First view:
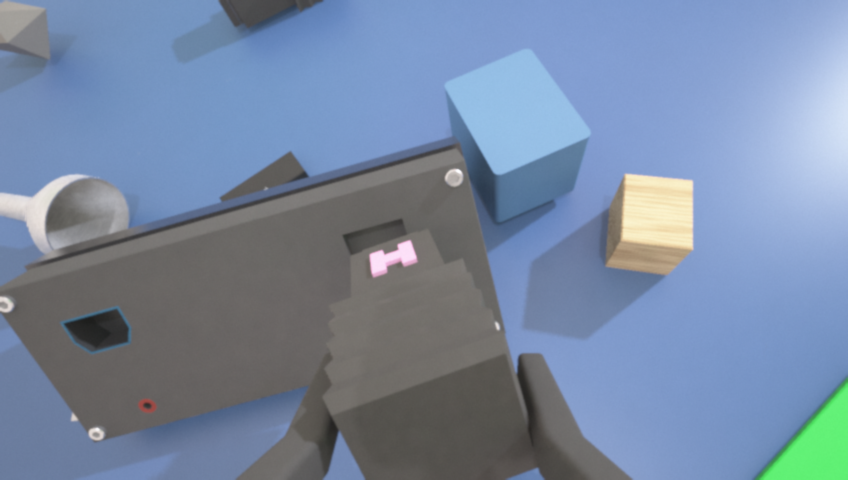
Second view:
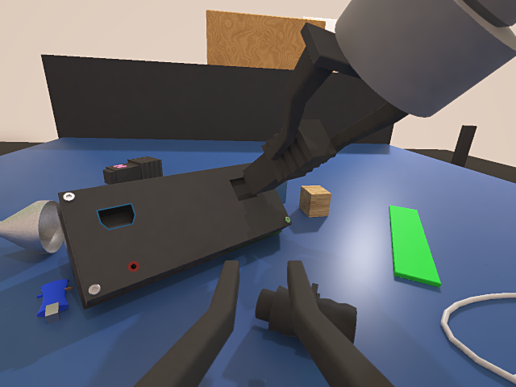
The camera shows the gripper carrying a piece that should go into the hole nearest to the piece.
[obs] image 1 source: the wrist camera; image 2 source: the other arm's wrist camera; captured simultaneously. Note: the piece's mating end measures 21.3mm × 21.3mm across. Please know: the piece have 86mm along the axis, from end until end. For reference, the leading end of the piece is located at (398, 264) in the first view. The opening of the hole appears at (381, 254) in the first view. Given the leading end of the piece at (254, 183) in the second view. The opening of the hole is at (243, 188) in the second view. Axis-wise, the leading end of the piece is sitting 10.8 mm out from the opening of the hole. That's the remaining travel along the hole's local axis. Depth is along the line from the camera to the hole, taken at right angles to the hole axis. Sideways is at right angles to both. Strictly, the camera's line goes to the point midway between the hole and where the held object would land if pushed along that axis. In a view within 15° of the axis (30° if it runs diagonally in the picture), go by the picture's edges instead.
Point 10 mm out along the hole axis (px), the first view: (380, 264)
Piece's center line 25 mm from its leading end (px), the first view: (406, 296)
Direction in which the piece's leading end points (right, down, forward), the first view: [-0.16, -0.38, 0.91]
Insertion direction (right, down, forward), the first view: [-0.06, -0.36, 0.93]
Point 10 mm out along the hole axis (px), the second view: (248, 183)
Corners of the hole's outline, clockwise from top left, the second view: (229, 179), (248, 176), (257, 196), (238, 201)
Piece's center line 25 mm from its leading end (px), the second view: (269, 172)
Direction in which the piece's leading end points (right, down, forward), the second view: [-0.58, 0.40, 0.71]
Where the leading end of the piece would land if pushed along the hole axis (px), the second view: (249, 188)
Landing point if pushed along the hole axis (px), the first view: (398, 253)
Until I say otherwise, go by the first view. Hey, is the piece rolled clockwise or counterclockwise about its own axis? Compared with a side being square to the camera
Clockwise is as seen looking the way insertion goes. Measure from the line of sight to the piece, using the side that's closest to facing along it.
Counterclockwise
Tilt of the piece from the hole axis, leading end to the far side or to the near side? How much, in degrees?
0.8° to the near side
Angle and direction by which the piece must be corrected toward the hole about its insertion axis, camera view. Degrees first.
2.1° clockwise
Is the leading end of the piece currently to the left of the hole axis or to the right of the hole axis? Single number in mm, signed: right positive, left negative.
6.8
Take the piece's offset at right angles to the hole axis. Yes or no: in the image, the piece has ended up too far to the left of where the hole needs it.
No
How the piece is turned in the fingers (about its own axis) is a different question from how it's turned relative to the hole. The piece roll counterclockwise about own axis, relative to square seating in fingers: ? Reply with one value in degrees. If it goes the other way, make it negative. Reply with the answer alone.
16.5
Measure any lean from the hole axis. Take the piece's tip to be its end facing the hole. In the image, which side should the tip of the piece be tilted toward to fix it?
Right
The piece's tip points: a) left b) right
a
